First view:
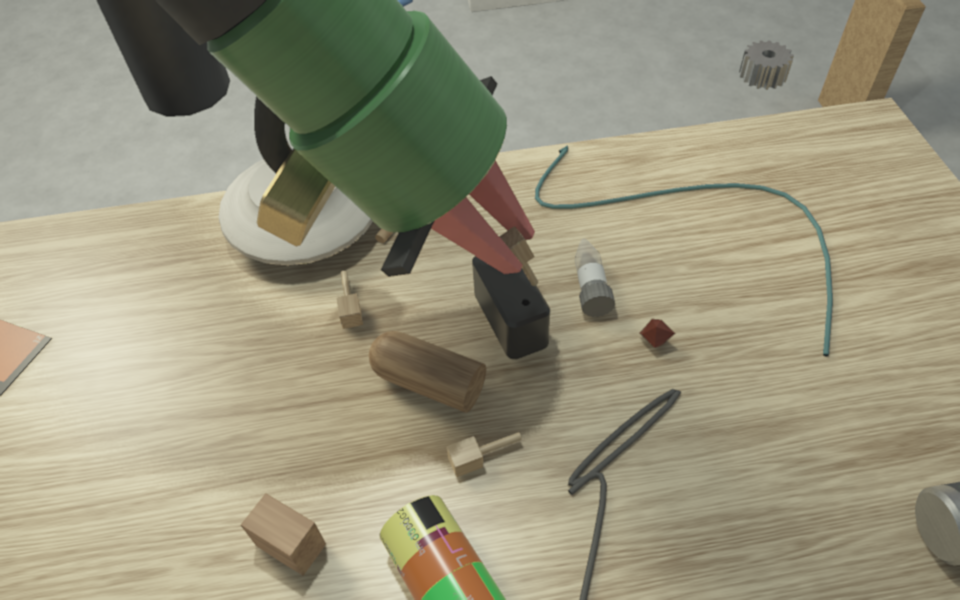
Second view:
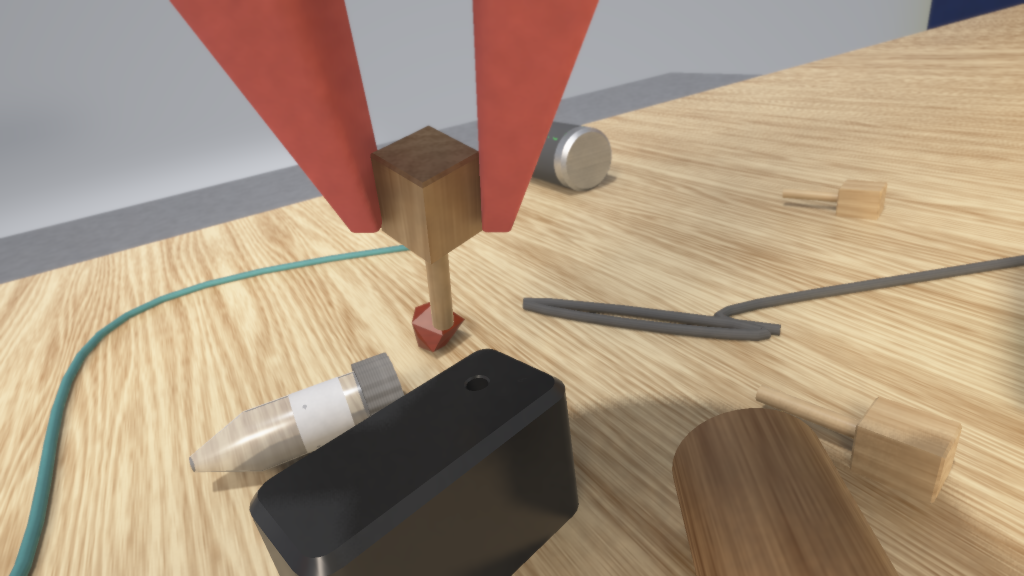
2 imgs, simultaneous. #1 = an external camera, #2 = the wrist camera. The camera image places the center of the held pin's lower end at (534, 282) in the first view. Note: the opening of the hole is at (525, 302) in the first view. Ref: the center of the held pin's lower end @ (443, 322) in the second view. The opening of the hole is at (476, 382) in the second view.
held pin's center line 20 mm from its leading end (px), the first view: (521, 259)
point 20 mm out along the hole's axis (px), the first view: (526, 278)
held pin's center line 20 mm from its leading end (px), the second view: (435, 242)
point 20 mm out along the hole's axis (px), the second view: (458, 292)
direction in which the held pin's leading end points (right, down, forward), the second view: [-0.01, 0.71, 0.71]
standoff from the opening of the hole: 12.5 mm
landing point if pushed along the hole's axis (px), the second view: (454, 375)
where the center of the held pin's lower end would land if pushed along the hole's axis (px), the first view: (534, 297)
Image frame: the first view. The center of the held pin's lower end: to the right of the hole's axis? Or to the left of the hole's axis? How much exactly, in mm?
4.6 mm right
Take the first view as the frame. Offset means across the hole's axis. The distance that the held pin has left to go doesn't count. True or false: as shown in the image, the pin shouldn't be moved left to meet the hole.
False
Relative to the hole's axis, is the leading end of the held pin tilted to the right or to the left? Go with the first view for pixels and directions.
right
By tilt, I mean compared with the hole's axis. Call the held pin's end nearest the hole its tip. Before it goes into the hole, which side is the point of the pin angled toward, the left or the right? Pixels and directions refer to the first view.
It's angled toward the right.
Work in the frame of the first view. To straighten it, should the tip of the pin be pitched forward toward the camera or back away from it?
The tip should be pitched forward toward the camera.
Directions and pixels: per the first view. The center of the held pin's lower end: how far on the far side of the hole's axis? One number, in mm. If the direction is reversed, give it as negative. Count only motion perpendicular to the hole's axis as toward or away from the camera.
3.4
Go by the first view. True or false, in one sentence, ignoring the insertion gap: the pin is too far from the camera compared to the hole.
True, it is too far from the camera.
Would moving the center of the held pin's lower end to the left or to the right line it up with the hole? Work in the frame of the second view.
right
